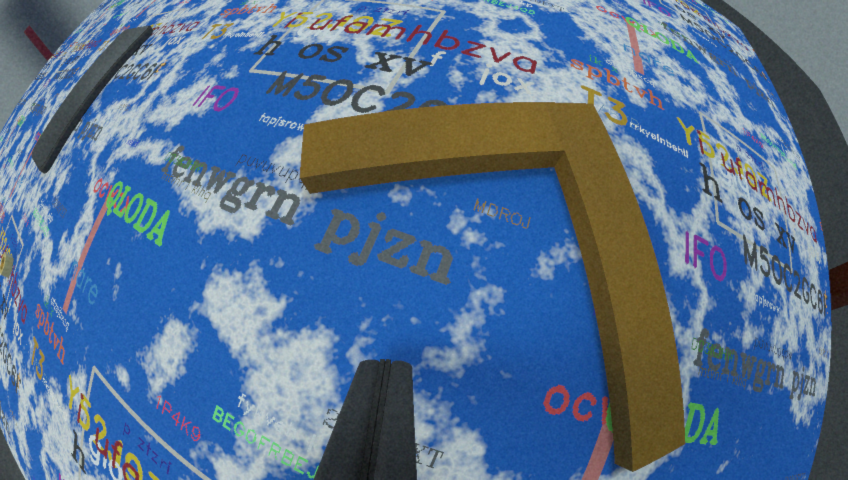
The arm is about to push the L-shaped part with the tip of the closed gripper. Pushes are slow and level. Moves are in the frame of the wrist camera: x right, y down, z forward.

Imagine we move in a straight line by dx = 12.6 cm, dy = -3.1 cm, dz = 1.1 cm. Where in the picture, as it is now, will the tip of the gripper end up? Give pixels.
(715, 246)

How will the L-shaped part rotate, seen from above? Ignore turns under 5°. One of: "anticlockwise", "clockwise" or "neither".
anticlockwise
